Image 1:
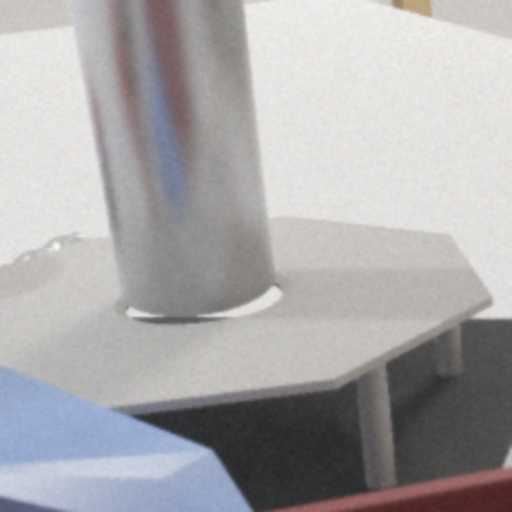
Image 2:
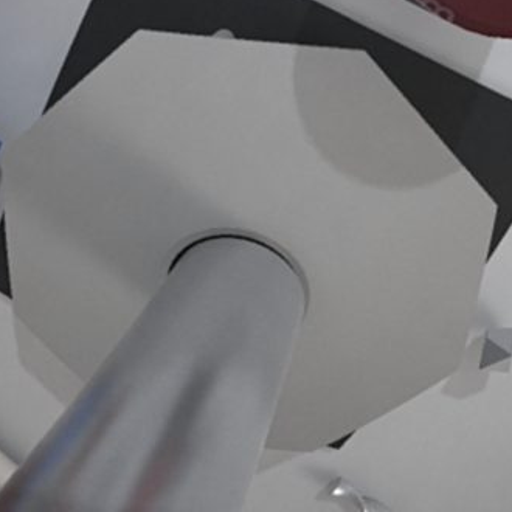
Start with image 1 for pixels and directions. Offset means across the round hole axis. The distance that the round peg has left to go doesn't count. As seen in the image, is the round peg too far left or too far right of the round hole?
Too far left

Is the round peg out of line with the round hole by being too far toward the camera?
No

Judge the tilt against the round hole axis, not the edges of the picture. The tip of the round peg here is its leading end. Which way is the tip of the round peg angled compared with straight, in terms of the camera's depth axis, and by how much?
Away from the camera, 7°

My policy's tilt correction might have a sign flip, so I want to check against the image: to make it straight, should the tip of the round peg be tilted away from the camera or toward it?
The tip should be tilted toward the camera.
